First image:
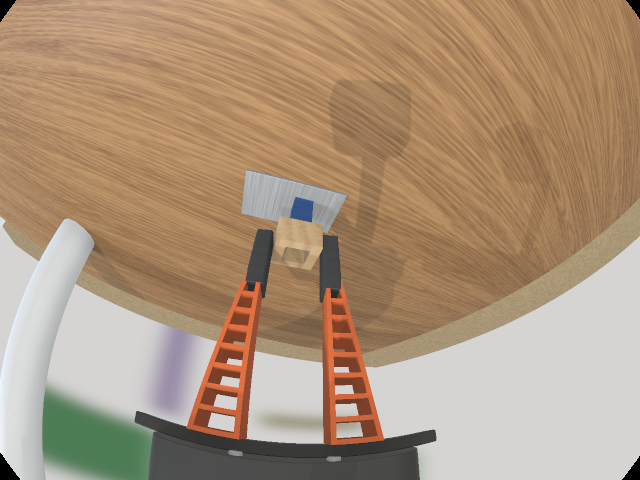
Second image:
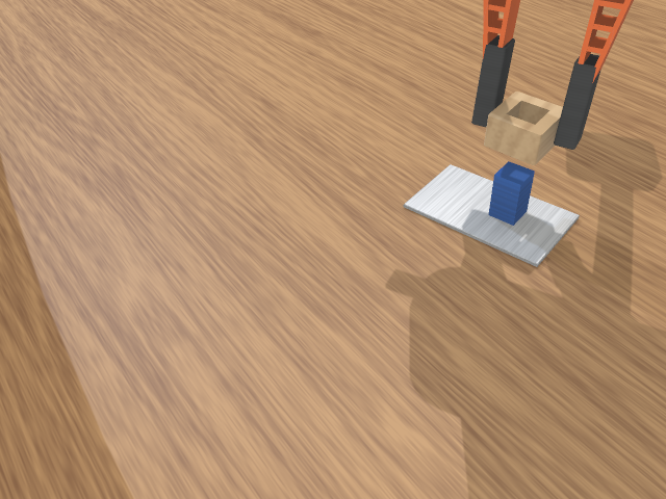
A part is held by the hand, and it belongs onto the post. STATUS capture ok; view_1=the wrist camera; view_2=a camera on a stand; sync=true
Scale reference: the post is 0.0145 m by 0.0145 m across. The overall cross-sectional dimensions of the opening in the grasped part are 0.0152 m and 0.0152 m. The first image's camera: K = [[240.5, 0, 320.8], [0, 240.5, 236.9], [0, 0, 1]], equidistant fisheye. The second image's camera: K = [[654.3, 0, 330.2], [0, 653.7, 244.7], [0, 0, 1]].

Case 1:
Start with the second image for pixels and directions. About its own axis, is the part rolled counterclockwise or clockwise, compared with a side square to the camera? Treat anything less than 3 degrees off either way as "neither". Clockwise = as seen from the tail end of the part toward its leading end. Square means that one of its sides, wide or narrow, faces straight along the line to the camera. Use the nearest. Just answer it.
clockwise
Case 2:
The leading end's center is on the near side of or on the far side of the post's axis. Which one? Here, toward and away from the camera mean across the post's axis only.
far side
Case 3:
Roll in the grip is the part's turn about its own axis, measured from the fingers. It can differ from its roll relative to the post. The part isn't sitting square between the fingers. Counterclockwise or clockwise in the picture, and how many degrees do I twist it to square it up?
Counterclockwise, 10°
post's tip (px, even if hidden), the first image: (299, 229)
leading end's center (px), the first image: (297, 233)
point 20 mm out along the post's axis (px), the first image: (296, 252)
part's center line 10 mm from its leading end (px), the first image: (296, 245)
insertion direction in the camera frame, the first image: [0.03, -0.77, 0.64]
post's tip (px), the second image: (514, 172)
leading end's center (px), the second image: (522, 142)
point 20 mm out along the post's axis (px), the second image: (520, 138)
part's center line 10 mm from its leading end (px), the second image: (525, 125)
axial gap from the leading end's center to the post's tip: 11.9 mm
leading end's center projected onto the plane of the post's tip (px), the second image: (518, 162)
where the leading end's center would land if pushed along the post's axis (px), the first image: (298, 220)
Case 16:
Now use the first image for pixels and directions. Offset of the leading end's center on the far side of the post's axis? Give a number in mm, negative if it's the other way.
-9.7
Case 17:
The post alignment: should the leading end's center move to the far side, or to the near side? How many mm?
9.7 mm to the far side
